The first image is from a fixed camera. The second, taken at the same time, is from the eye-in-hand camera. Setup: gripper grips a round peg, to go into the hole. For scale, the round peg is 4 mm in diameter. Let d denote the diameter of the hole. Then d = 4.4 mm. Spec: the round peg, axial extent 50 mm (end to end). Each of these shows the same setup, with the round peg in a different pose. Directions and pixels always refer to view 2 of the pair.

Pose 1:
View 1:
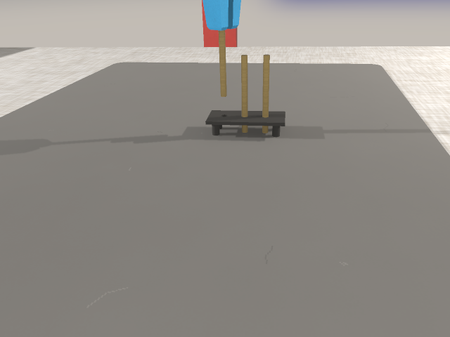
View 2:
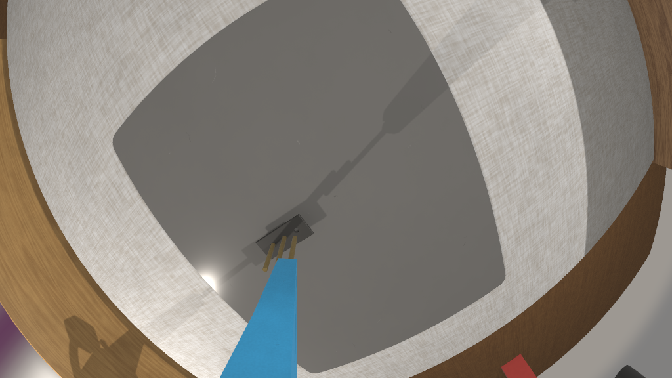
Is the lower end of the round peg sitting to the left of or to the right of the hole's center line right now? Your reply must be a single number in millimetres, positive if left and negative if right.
0.0
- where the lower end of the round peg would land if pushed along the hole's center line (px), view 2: (296, 230)
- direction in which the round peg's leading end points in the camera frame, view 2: [-0.07, -0.32, 0.95]

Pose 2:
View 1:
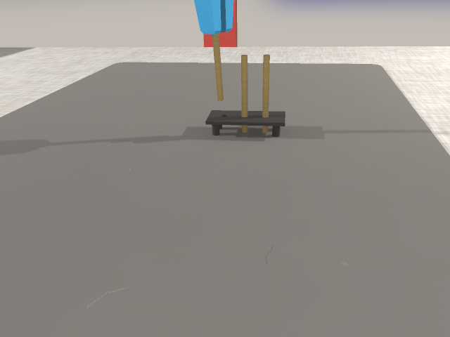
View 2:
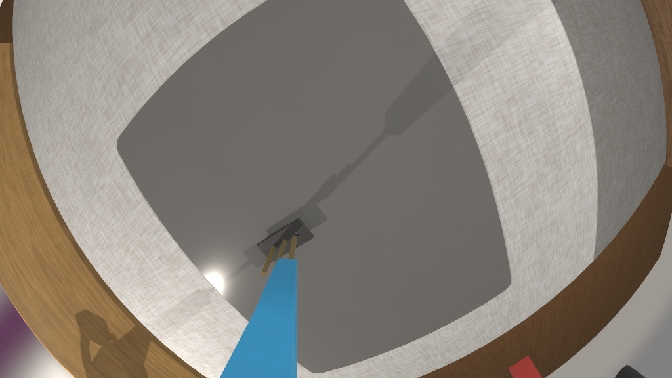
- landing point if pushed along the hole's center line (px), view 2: (296, 231)
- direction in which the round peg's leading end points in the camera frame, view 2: [-0.07, -0.32, 0.95]

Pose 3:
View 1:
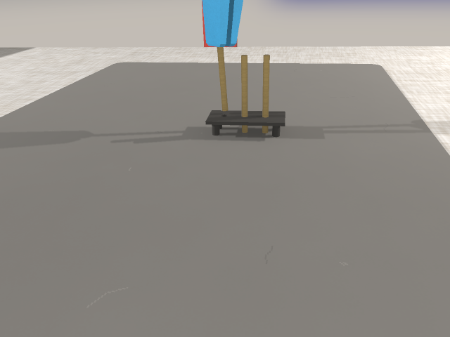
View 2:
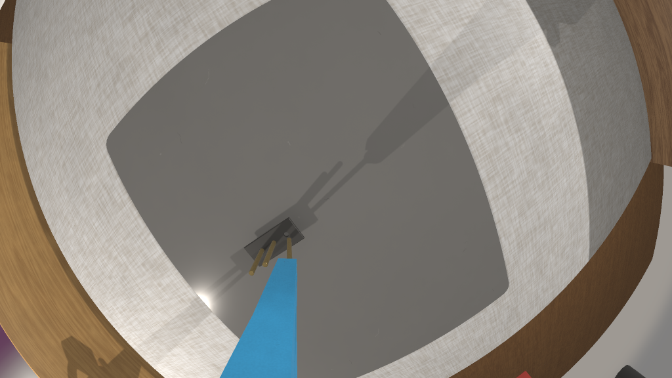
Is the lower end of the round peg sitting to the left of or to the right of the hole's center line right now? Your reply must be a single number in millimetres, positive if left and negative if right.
-3.4
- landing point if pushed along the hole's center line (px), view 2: (289, 238)
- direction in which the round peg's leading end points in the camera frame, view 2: [-0.19, -0.27, 0.94]

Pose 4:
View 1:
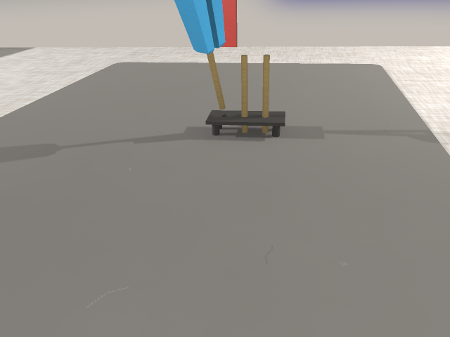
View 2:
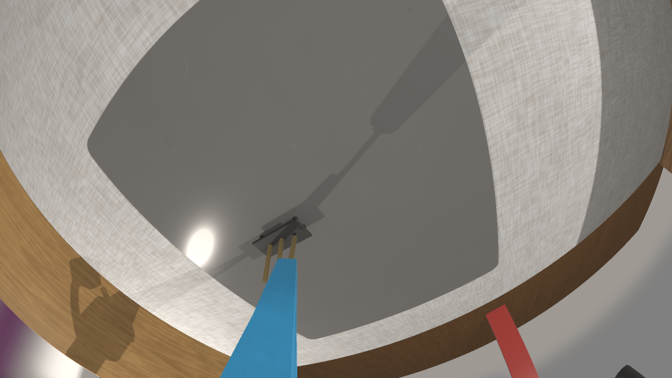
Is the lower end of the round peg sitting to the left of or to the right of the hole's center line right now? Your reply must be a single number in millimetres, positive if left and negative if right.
-1.3
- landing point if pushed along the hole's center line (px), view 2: (295, 233)
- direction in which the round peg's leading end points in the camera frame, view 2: [-0.07, -0.32, 0.95]
